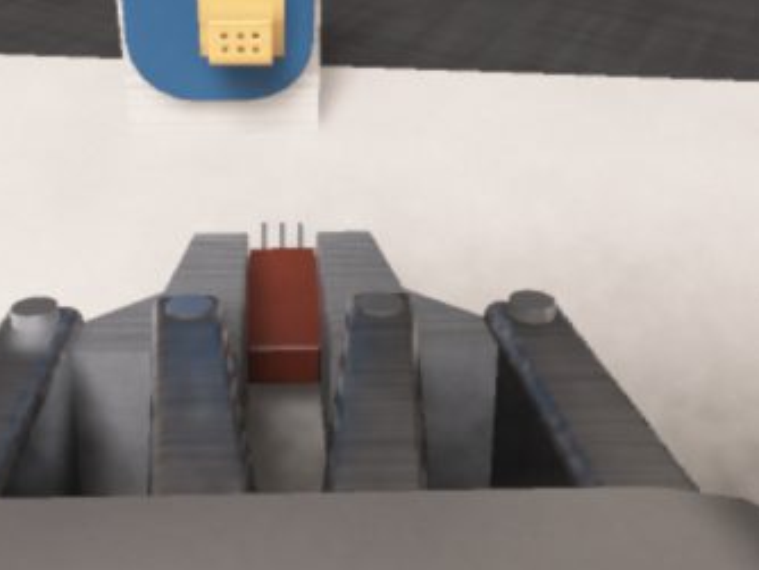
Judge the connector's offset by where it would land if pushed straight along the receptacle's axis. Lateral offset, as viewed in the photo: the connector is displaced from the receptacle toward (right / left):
Right
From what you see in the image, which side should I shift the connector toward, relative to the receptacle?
The left
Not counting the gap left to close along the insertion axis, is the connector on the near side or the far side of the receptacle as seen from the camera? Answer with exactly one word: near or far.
far
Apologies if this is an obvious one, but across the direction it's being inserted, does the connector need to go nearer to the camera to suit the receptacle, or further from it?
nearer
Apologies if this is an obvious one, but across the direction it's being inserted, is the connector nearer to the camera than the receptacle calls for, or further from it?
further
